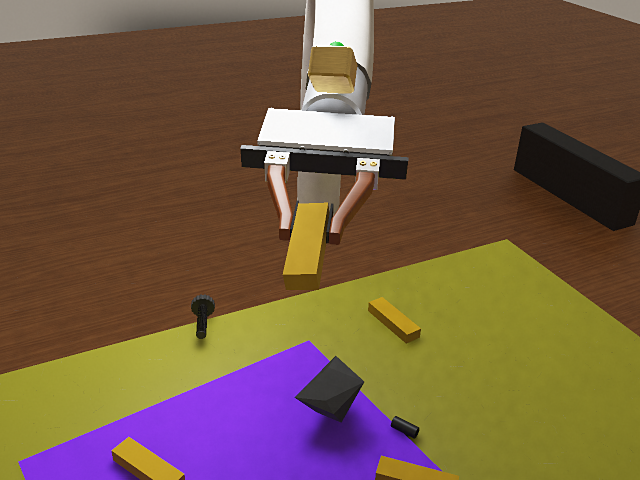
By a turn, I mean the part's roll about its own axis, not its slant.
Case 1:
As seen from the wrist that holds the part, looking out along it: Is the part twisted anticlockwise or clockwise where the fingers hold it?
clockwise
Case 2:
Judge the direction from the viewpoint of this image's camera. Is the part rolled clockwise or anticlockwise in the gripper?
anticlockwise
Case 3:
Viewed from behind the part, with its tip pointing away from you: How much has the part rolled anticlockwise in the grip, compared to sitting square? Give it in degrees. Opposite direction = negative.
-8.0
